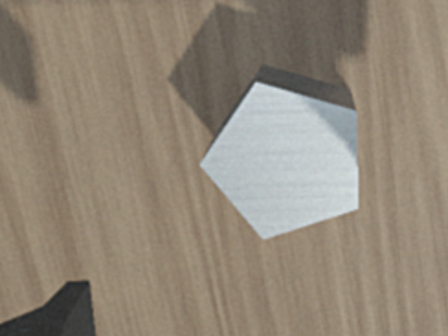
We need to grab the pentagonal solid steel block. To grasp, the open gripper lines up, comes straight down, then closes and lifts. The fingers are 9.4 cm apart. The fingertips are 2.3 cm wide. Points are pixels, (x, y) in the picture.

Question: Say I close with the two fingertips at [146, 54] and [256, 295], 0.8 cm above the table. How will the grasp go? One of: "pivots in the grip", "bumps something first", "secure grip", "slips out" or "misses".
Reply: slips out
